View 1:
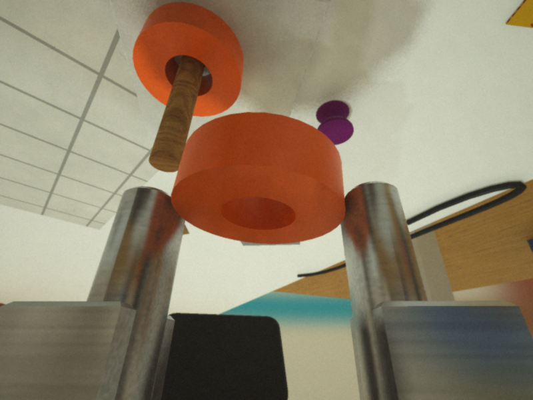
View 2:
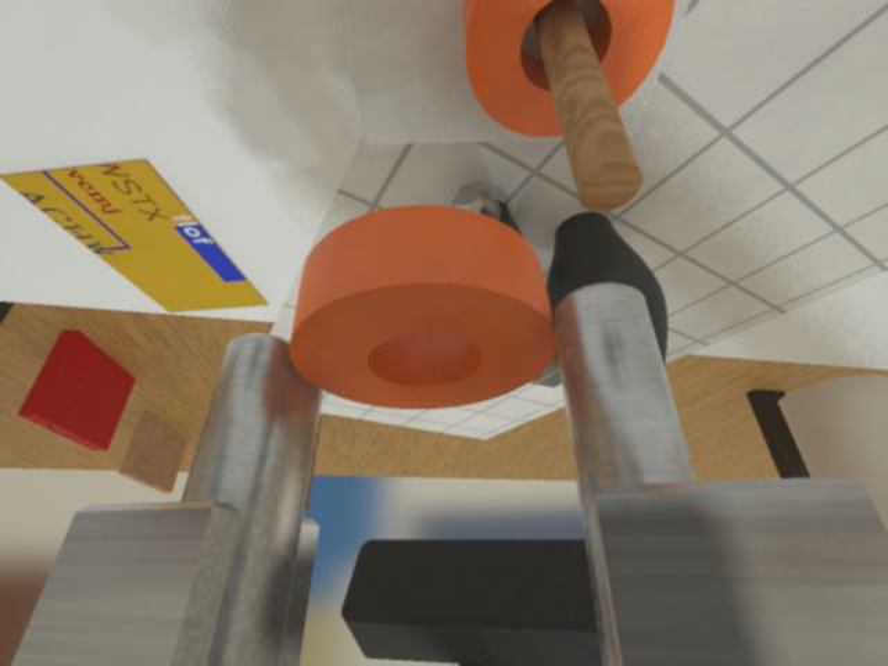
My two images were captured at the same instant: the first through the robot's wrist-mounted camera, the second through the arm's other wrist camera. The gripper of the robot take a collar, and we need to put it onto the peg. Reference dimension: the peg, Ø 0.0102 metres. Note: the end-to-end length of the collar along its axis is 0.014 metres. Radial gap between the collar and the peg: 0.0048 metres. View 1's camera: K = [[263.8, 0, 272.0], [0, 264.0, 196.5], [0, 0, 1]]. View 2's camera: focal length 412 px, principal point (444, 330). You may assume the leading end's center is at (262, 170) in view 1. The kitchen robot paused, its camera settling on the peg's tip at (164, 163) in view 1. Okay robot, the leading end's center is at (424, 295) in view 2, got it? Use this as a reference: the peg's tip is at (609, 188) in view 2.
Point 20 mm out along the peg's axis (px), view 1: (149, 216)
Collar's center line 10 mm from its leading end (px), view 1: (259, 200)
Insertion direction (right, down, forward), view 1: [0.03, -0.87, 0.50]
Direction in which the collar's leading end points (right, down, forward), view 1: [0.06, -0.87, 0.49]
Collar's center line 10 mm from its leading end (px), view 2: (425, 340)
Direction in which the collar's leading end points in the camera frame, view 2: [-0.05, -0.85, 0.52]
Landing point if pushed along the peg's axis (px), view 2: (424, 258)
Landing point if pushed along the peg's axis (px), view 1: (264, 146)

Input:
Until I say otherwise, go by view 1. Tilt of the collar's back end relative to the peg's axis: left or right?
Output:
Left

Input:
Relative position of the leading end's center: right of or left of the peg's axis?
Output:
Right

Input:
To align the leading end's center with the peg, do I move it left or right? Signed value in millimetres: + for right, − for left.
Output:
-29.8

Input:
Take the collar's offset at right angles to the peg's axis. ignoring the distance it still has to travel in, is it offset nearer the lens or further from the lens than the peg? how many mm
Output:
nearer the lens, 19.9 mm

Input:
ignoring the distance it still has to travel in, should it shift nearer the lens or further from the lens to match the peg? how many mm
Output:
further from the lens, 19.9 mm
